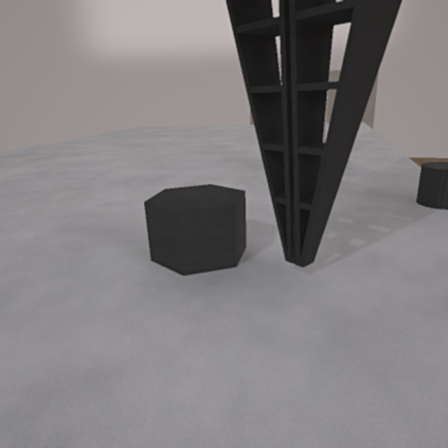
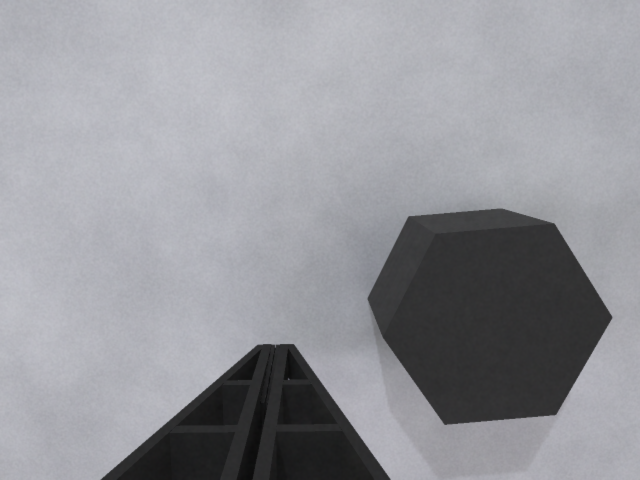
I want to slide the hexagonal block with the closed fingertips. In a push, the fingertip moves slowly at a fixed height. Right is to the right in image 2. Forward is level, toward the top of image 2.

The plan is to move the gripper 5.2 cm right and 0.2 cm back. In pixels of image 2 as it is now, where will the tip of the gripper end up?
(456, 363)

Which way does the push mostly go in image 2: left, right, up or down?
right

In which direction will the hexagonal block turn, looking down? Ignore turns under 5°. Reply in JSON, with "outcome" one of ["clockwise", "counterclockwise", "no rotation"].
{"outcome": "counterclockwise"}
